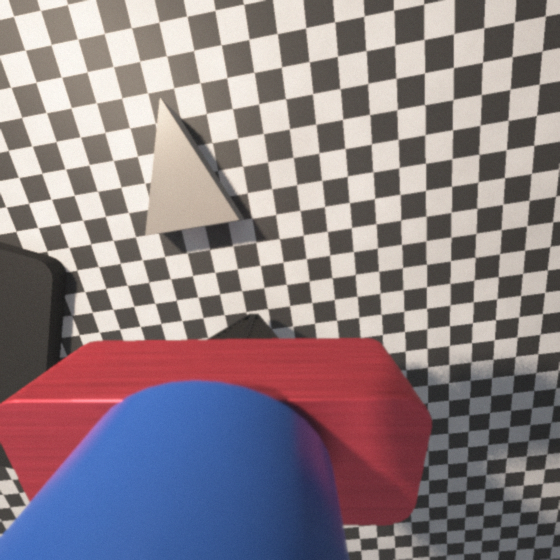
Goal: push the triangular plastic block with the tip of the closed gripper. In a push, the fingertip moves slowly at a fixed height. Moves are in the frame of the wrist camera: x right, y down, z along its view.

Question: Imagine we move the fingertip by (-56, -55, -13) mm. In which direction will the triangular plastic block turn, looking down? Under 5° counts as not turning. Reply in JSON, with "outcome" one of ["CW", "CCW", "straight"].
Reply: {"outcome": "CW"}
